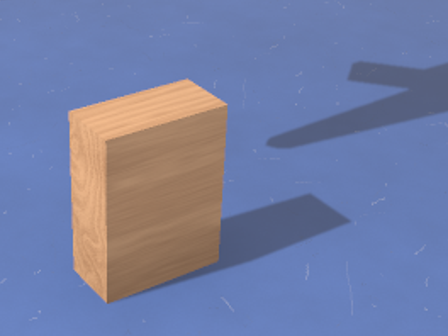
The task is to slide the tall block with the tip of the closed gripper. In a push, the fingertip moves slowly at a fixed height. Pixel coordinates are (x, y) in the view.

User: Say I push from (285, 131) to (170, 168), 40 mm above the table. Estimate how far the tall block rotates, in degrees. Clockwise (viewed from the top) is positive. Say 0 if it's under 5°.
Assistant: 0
